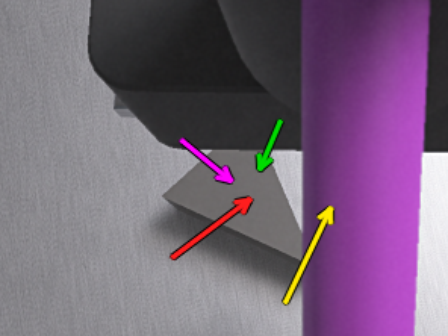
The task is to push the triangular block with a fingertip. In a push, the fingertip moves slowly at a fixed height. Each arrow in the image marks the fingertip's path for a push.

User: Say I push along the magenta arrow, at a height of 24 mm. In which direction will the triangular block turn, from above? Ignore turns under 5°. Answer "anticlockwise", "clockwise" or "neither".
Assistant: neither
